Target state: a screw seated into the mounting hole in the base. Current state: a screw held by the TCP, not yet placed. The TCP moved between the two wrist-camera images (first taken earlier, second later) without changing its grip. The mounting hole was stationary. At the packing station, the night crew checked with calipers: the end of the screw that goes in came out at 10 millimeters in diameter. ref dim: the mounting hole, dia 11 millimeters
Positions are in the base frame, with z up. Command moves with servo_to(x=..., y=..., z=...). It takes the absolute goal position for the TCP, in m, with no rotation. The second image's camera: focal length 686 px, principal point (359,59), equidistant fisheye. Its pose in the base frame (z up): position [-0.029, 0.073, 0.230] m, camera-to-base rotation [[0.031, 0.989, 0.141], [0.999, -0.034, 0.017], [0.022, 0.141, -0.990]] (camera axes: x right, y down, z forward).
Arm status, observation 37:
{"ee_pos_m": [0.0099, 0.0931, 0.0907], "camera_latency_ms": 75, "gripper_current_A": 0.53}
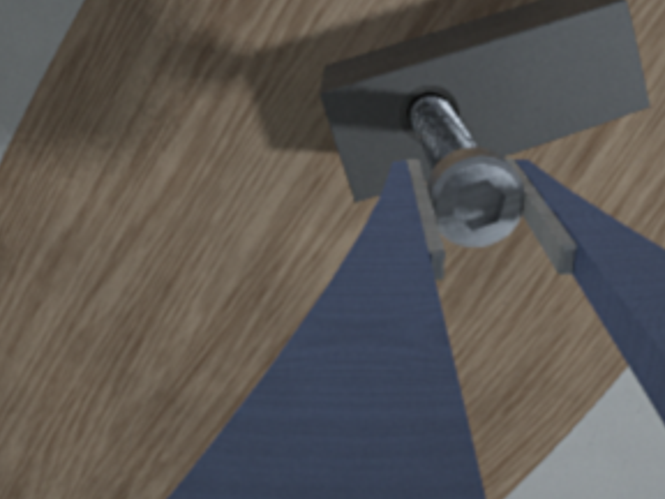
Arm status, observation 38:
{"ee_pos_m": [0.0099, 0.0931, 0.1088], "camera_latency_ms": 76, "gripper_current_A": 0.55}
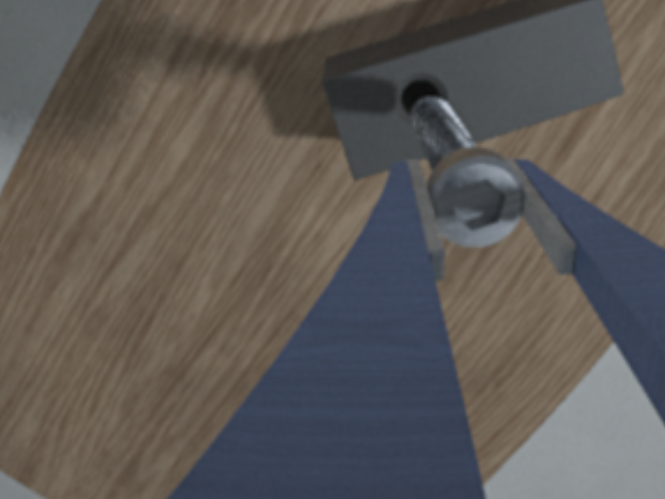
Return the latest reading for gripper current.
0.55 A
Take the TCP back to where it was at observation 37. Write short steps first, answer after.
Now at [0.0099, 0.0931, 0.1088]
Move by [0.0000, 0.0000, -0.0181]
x: 0.0099 + 0.0000 = 0.0099
y: 0.0931 + 0.0000 = 0.0931
z: 0.1088 - 0.0181 = 0.0907
Answer: servo_to(x=0.0099, y=0.0931, z=0.0907)
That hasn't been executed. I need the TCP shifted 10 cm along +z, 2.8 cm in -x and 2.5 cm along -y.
servo_to(x=-0.0181, y=0.0681, z=0.2088)
